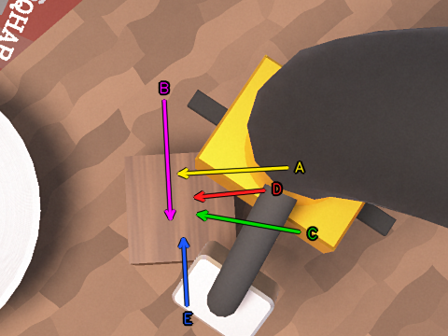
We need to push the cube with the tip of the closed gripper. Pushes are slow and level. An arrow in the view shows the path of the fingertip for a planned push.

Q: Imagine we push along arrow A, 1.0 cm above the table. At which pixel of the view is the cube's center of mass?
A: [181, 210]

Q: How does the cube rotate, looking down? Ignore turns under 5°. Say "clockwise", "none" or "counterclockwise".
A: counterclockwise
